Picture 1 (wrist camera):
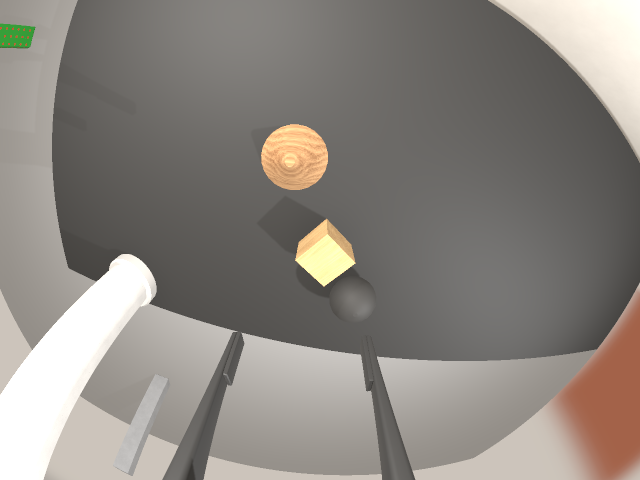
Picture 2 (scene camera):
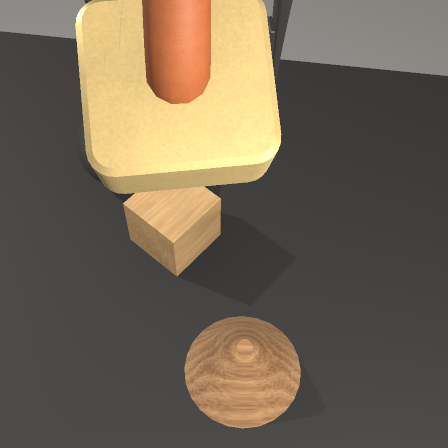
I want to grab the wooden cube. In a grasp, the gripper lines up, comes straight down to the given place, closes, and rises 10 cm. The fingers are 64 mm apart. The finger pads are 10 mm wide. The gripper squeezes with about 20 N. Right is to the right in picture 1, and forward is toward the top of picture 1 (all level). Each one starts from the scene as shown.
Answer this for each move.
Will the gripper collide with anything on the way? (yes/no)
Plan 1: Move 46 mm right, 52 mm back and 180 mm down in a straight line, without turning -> yes
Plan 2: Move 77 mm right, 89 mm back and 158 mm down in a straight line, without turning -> yes
